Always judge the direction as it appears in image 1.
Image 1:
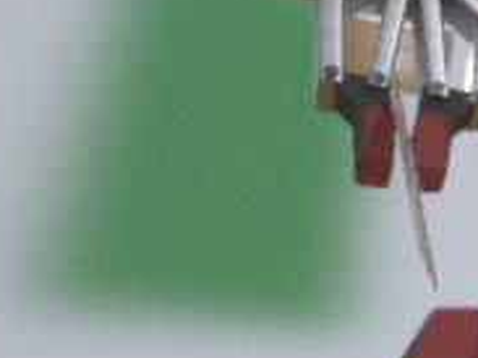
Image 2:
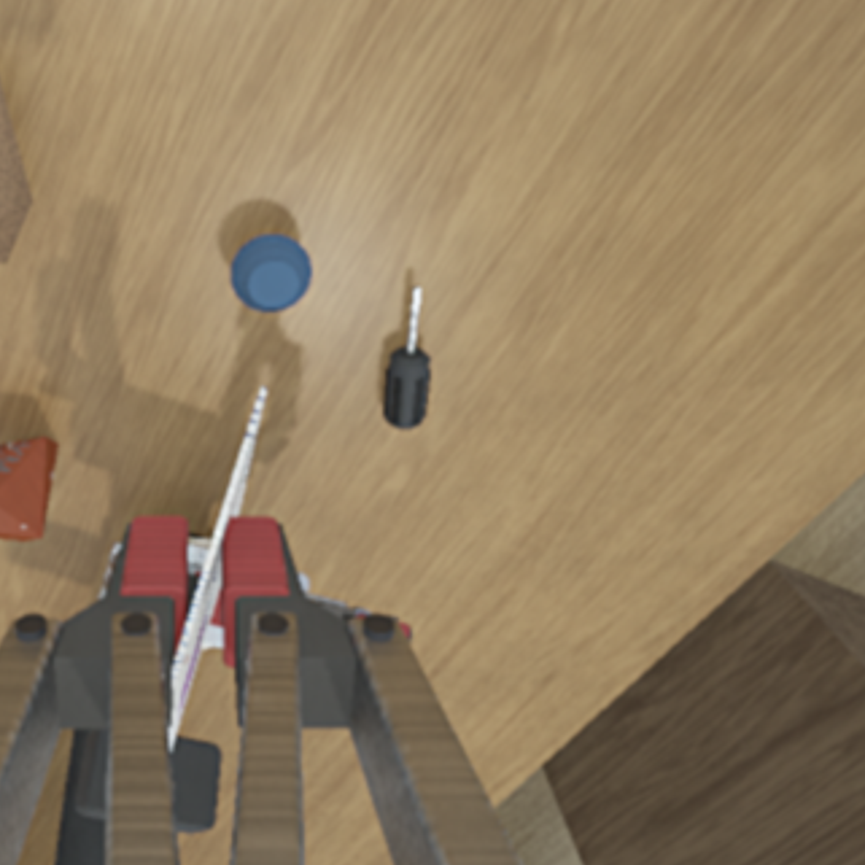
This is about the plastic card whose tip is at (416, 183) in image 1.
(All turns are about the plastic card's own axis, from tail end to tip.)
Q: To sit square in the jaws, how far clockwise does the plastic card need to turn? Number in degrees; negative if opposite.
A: 17
